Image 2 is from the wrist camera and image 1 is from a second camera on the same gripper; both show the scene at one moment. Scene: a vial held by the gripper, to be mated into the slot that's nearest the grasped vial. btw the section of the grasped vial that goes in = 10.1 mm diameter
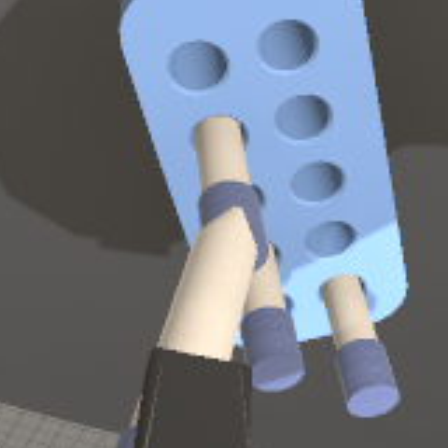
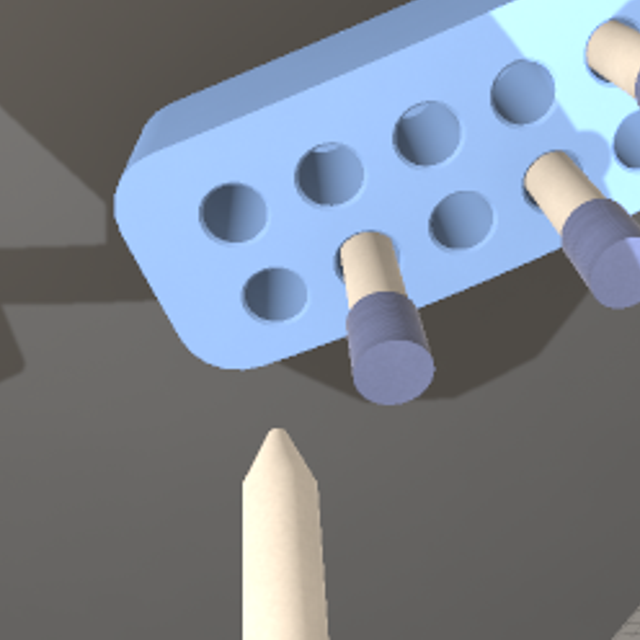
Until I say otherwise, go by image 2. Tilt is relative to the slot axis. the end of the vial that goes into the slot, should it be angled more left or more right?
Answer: right

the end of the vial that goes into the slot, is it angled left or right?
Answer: left

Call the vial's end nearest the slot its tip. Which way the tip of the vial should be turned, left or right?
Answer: It should be turned to the right.

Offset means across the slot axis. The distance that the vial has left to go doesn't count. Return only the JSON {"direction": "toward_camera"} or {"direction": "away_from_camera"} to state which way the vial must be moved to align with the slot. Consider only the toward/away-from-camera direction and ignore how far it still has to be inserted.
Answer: {"direction": "away_from_camera"}

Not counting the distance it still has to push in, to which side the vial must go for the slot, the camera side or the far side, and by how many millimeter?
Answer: To the far side, 3.2 mm.

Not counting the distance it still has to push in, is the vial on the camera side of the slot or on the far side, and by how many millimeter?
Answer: On the camera side, 3.2 mm.

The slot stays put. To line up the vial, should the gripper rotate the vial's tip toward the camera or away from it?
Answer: Rotate the tip 17° away from the camera.

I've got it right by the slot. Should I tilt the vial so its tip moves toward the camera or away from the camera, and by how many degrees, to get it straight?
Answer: Tip away from the camera, 17°
